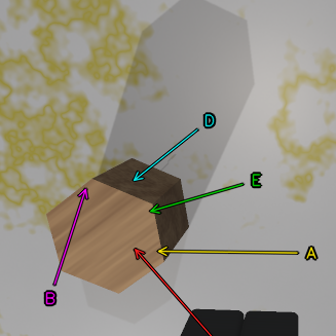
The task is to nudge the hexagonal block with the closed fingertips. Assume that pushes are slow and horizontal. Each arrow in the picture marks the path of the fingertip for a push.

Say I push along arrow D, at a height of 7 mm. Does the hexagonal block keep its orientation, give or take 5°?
No
